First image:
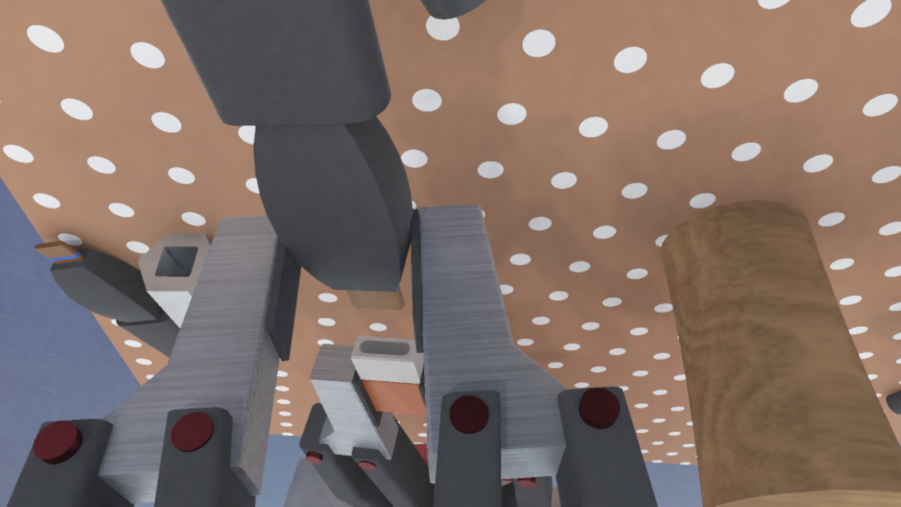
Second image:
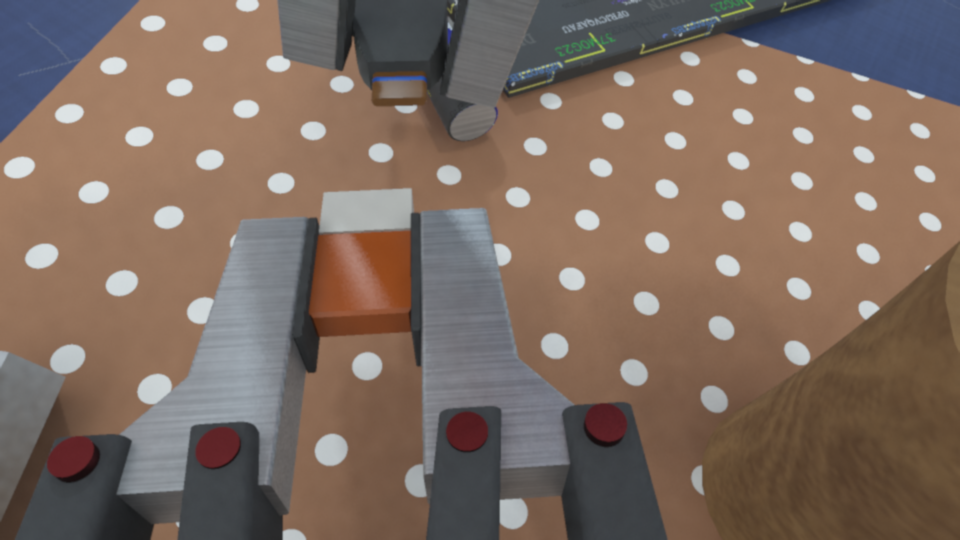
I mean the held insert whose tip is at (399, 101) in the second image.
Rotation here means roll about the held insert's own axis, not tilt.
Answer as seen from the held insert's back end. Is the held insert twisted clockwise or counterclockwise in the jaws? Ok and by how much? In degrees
Clockwise, 12°
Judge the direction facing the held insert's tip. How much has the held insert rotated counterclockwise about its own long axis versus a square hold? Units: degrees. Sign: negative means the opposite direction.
12
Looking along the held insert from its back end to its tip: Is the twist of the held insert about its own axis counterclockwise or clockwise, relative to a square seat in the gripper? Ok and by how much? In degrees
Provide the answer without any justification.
Clockwise, 12°
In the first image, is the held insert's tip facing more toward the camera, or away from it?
Away
